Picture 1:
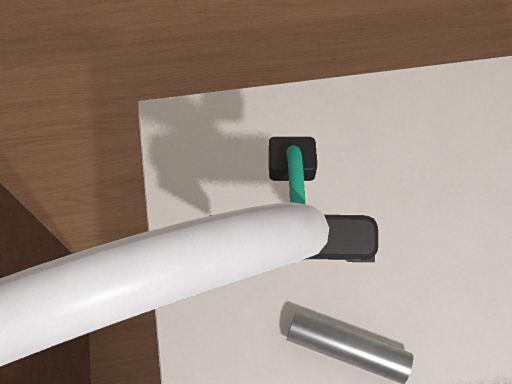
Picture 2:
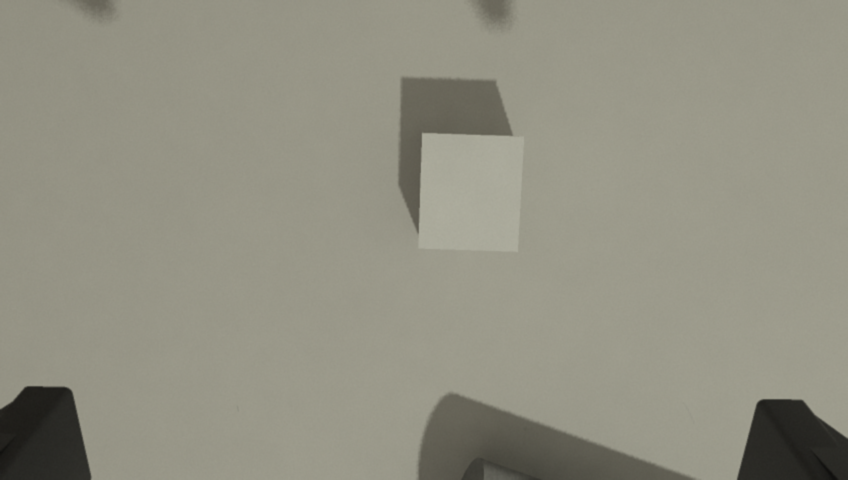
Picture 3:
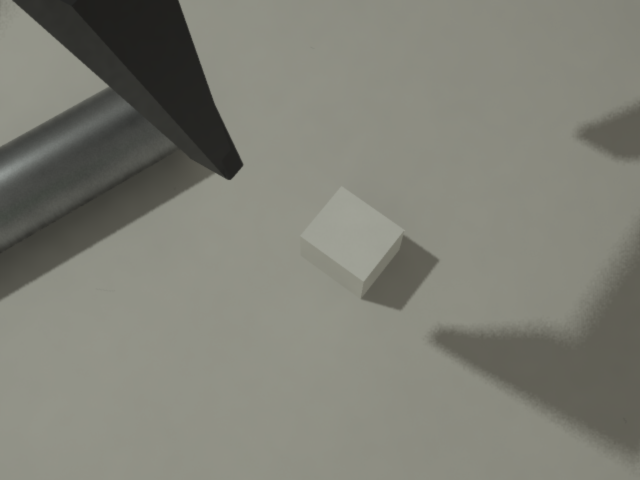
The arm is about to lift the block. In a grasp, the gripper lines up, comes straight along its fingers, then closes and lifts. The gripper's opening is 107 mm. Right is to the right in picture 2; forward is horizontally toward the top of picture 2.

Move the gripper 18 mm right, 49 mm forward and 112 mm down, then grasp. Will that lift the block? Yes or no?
Yes

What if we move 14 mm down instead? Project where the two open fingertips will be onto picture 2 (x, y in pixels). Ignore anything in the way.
(120, 400) and (708, 410)

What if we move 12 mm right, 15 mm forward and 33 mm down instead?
(212, 295) and (732, 305)

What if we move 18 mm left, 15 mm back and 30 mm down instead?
(70, 439) and (587, 448)
